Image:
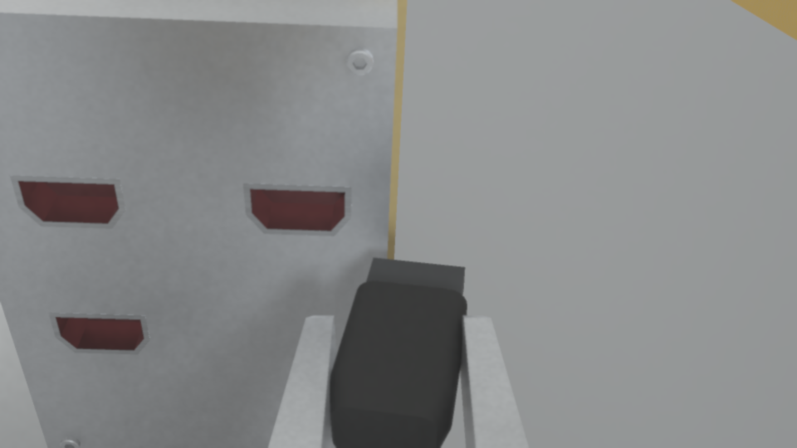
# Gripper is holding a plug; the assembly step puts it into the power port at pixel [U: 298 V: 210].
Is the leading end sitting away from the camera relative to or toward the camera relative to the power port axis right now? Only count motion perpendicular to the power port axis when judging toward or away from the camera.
Away

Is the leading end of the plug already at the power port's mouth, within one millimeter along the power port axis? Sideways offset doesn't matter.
No

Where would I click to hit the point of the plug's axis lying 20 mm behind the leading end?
(400, 361)

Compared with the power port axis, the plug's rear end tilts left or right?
Left

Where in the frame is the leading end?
(418, 279)

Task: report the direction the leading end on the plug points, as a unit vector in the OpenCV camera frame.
[0.16, -0.59, 0.79]

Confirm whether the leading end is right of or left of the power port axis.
Right

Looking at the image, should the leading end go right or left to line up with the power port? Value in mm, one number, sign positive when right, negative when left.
-21.6

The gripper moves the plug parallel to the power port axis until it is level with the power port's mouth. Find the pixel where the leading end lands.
(418, 252)

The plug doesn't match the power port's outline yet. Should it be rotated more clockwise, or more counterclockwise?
It should be rotated more clockwise.

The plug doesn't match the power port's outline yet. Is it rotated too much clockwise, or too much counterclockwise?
It's rotated too much counterclockwise.
